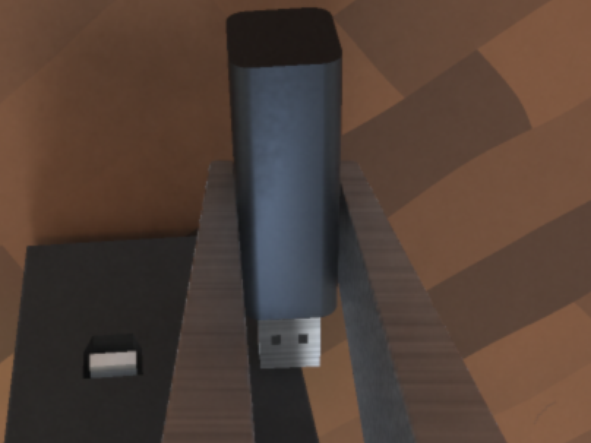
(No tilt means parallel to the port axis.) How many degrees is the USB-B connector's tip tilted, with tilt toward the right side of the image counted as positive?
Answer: 4°
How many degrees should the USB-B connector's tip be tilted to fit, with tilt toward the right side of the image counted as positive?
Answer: -4°
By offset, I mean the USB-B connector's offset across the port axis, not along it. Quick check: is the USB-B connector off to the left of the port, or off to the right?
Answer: It's off to the right.
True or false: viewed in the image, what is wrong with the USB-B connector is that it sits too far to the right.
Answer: True
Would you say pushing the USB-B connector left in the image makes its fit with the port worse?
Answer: No
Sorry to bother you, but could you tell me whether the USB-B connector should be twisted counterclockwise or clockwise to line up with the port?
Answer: Counterclockwise
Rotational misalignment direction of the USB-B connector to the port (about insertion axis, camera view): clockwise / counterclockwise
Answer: clockwise
